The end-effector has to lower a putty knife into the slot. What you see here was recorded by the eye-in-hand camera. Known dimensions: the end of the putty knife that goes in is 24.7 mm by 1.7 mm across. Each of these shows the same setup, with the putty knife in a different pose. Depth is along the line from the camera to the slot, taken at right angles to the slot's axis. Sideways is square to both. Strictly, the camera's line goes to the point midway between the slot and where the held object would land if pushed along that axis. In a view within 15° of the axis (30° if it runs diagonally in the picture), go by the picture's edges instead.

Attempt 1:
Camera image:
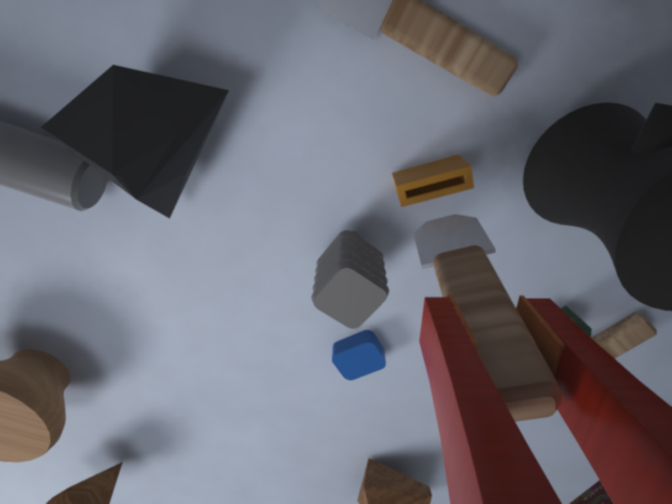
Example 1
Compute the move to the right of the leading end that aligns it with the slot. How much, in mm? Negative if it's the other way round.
4.5
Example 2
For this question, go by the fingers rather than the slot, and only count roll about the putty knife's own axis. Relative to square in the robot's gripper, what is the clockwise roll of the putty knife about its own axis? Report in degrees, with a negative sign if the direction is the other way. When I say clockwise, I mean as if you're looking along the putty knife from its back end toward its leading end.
-18
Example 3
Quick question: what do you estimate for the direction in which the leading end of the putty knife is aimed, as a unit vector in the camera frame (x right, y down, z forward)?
[0.05, -0.51, 0.86]

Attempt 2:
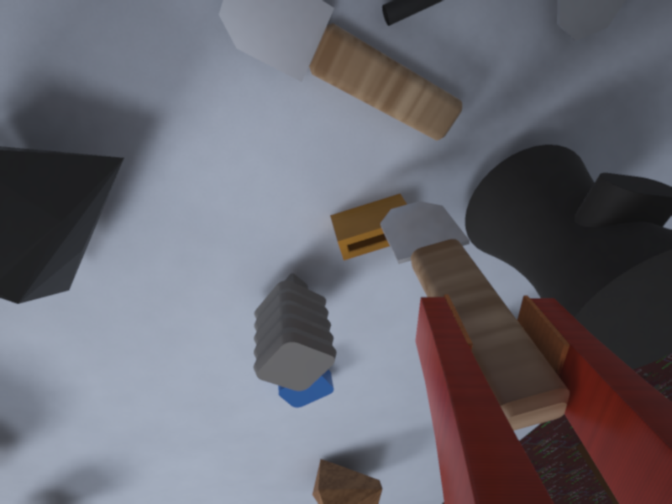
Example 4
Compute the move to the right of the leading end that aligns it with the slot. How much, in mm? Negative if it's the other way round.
-15.8
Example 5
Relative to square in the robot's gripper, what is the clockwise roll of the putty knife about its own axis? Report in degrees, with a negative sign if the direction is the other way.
-14
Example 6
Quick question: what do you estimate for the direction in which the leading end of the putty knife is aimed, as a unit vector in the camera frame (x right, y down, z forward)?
[-0.16, -0.59, 0.79]

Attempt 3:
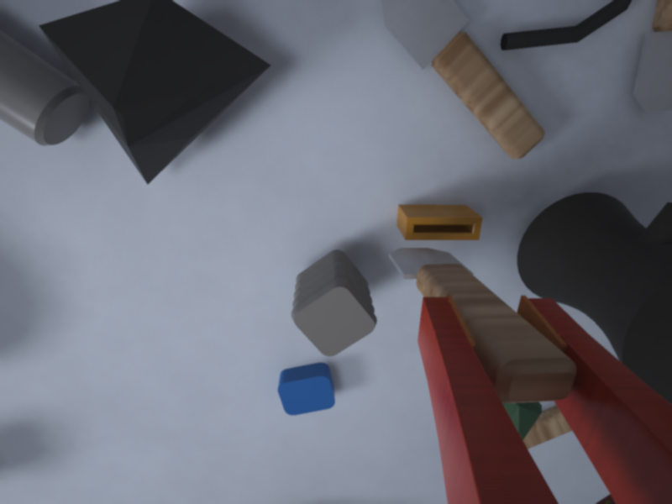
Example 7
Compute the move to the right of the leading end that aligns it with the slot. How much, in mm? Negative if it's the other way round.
15.4
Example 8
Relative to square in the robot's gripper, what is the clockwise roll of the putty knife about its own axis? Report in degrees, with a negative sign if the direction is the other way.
1
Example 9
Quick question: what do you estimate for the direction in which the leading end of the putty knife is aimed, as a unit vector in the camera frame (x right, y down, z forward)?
[-0.09, -0.31, 0.95]

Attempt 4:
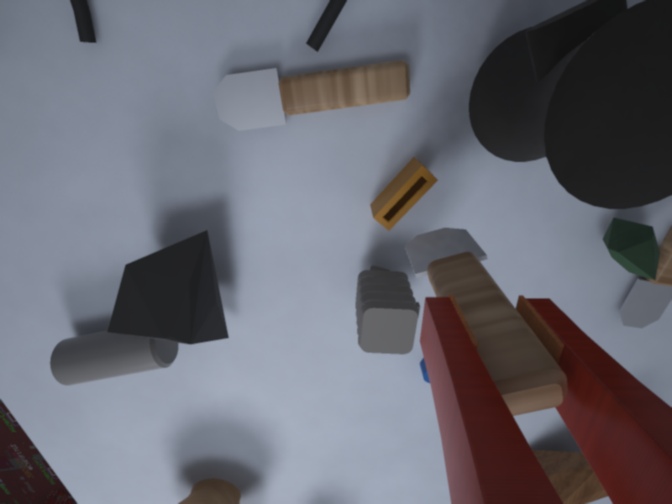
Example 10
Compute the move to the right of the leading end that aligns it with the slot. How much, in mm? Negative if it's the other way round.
-3.0
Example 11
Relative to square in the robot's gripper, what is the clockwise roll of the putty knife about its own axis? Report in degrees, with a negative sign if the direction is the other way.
-18
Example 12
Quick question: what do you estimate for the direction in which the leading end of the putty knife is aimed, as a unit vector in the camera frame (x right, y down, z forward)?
[0.01, -0.42, 0.91]

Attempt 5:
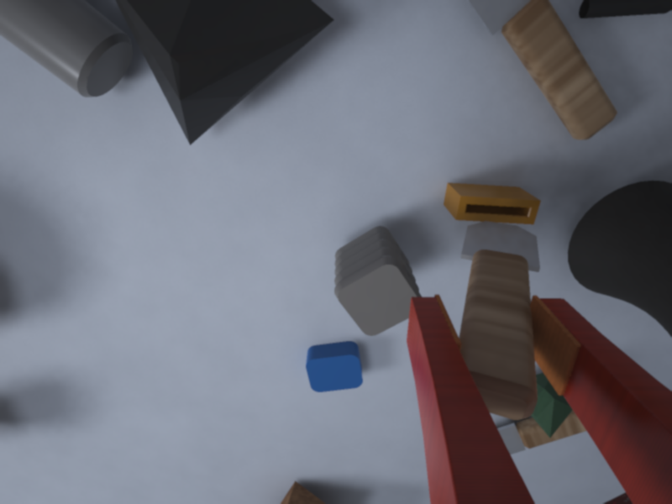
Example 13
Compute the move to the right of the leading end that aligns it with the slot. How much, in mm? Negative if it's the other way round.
1.7
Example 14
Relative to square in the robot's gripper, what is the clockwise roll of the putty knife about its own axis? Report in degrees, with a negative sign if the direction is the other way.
-1
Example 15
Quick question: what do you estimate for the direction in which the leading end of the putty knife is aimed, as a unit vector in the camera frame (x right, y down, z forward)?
[0.37, -0.47, 0.80]

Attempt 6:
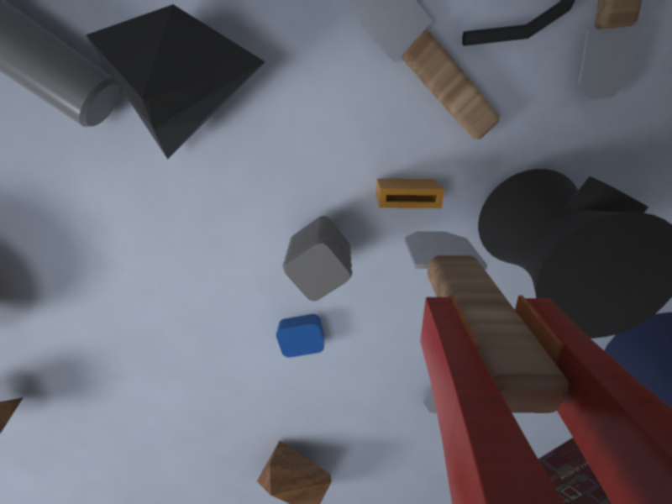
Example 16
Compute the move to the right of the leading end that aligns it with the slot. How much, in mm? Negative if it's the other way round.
0.0
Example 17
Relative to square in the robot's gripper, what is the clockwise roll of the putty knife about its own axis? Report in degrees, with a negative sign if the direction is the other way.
0
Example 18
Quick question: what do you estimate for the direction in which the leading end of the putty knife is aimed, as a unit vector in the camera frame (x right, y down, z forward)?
[0.01, -0.42, 0.91]

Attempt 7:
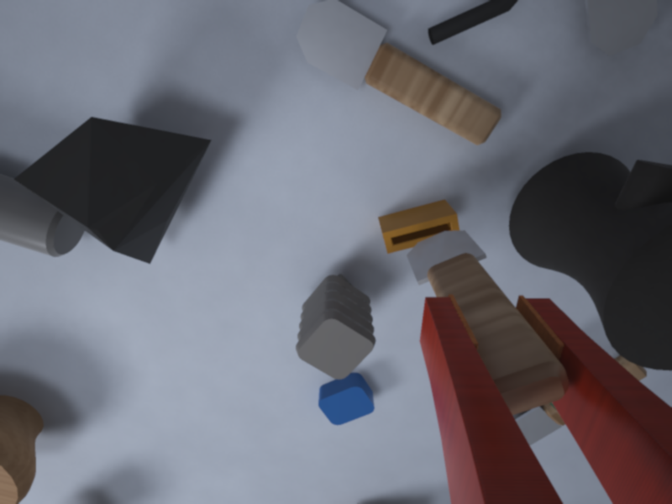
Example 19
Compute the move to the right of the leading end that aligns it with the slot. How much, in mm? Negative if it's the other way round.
-3.1
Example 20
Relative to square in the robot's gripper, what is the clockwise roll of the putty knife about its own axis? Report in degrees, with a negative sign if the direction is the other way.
-26
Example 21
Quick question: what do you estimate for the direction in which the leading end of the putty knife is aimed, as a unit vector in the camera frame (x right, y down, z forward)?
[0.01, -0.39, 0.92]

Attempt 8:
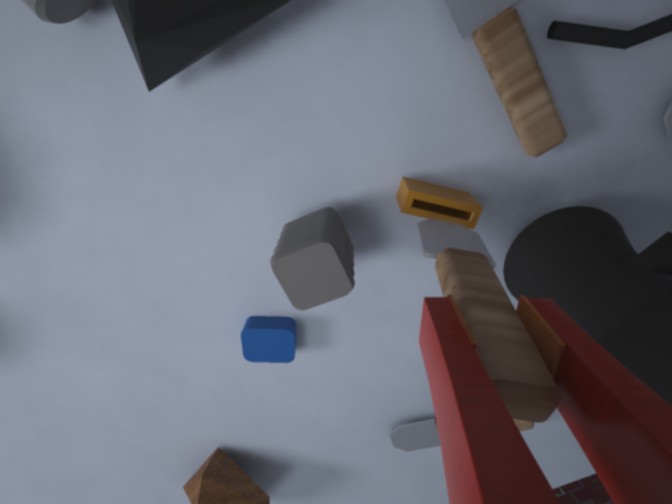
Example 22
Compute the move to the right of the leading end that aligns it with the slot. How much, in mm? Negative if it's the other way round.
1.5
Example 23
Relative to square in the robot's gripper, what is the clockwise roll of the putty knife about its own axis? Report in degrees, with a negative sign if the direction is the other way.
8
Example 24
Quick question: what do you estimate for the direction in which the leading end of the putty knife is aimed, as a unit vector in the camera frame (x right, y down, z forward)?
[0.07, -0.49, 0.87]
